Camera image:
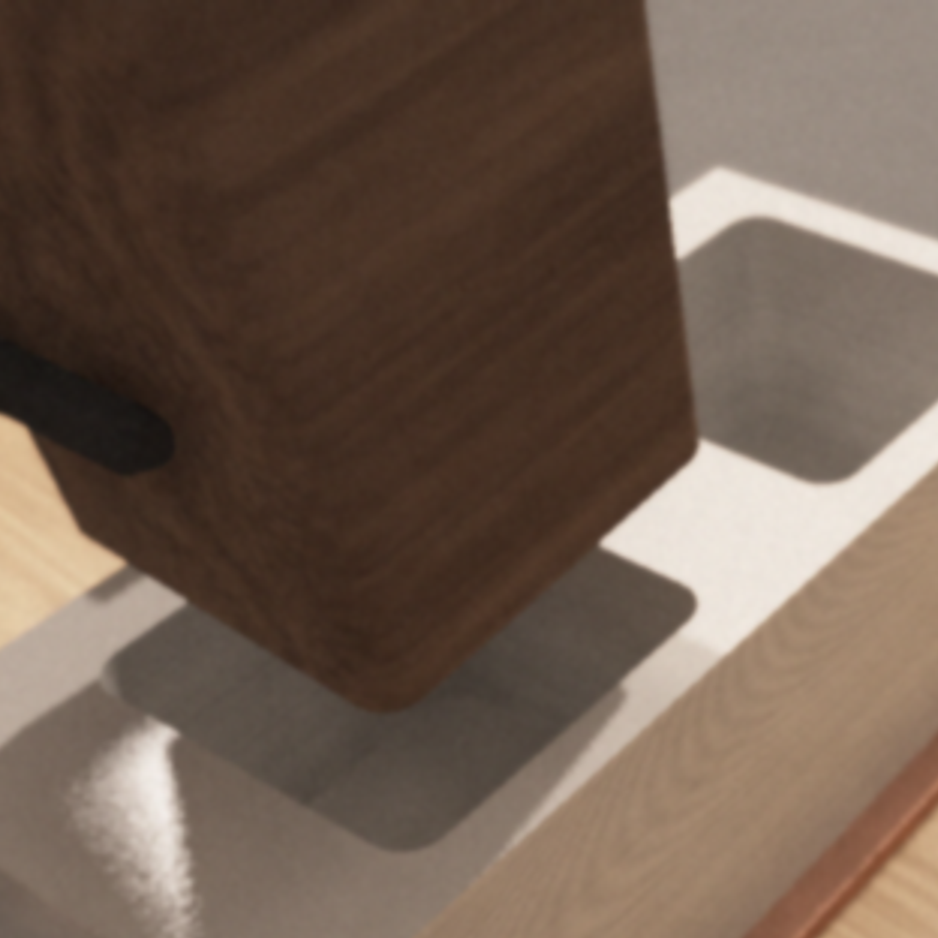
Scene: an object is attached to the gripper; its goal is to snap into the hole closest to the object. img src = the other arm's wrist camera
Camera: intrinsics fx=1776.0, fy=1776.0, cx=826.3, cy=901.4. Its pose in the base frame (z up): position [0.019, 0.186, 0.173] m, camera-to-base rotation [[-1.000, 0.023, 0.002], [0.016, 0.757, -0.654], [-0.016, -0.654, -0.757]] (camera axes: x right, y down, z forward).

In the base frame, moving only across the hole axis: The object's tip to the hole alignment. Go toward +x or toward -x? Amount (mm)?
+x, 2 mm

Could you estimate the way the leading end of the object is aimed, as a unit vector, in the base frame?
[-0.02, -0.10, -0.99]

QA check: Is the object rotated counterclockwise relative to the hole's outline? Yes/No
No

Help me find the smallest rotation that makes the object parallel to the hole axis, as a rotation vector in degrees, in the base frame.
[6, -1, 0]

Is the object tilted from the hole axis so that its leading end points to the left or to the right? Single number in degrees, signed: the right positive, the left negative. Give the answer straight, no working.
3

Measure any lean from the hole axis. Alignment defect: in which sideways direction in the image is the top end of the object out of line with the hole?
Left

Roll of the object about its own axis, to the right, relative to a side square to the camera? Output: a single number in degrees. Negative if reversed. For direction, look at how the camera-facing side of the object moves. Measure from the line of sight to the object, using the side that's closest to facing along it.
33

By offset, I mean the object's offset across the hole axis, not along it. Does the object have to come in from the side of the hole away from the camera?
Yes

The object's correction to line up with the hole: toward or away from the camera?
Toward

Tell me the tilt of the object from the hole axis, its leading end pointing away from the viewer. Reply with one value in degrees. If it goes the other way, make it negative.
5
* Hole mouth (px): (404, 636)
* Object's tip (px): (391, 481)
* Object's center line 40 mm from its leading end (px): (273, 104)
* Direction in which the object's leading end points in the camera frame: [0.04, 0.57, 0.82]
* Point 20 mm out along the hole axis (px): (363, 480)
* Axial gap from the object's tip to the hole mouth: 18 mm
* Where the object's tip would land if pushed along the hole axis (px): (425, 621)
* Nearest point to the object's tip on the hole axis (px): (368, 496)
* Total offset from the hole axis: 3 mm
